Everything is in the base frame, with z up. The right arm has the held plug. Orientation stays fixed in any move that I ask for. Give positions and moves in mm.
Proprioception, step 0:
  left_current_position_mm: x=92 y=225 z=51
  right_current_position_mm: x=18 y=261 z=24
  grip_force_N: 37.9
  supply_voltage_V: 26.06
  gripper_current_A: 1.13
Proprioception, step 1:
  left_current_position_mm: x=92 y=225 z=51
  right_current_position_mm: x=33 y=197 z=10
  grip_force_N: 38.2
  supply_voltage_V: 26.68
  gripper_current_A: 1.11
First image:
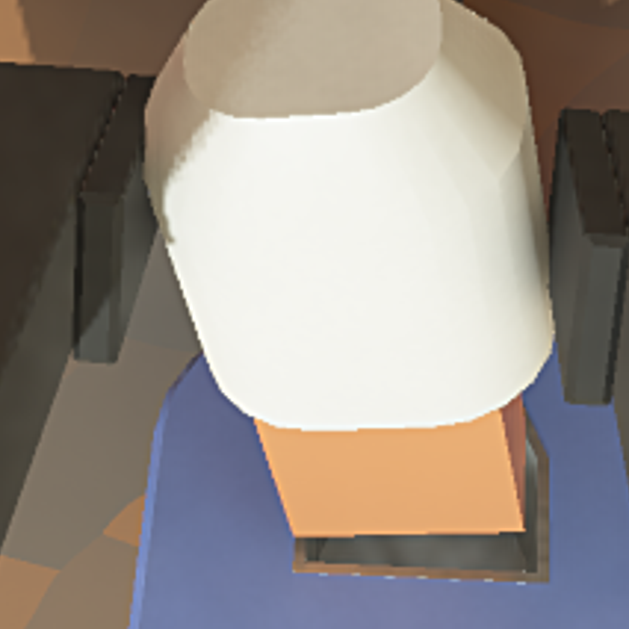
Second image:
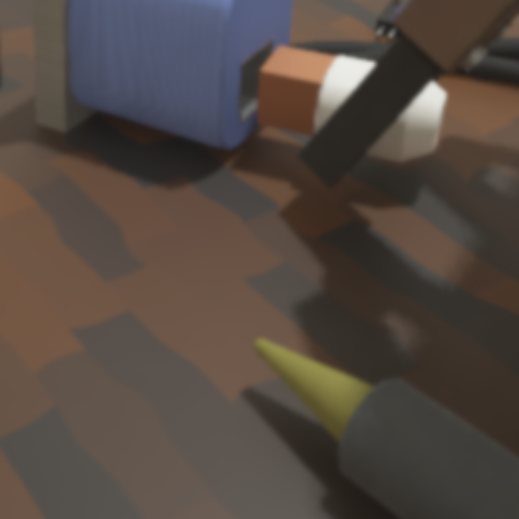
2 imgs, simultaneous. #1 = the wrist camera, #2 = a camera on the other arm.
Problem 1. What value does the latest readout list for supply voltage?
26.68 V
